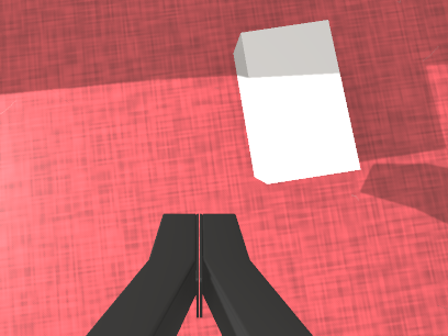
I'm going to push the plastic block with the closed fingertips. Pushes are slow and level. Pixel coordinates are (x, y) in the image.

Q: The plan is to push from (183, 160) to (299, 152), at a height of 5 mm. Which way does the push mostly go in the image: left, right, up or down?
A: right

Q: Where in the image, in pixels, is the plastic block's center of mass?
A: (288, 103)

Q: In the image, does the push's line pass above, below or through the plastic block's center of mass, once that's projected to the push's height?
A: Below it

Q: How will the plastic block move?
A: It slides, and turns counterclockwise by about 50° (seen from above).
